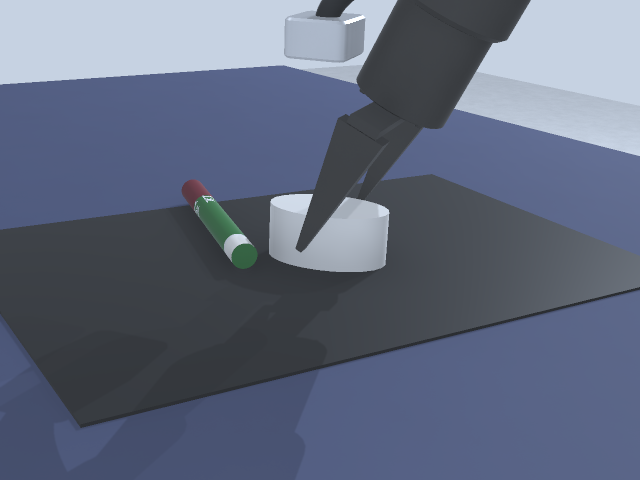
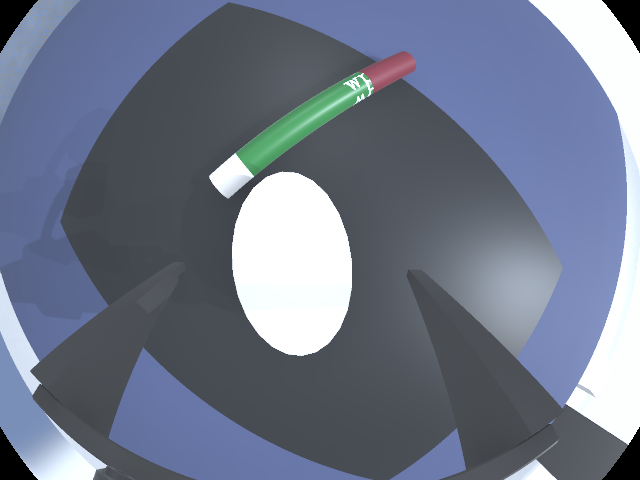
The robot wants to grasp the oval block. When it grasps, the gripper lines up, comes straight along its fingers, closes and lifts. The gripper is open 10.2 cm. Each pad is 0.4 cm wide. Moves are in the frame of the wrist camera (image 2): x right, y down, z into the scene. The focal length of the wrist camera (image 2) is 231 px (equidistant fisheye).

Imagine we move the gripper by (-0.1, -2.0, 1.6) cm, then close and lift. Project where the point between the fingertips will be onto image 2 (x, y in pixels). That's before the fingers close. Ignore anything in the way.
(293, 226)

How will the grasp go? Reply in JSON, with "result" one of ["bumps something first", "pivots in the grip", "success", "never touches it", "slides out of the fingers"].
{"result": "success"}

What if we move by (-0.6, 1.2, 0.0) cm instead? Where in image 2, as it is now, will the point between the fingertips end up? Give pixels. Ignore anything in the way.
(276, 298)

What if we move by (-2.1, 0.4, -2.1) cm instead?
(226, 288)

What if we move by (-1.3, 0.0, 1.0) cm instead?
(267, 268)
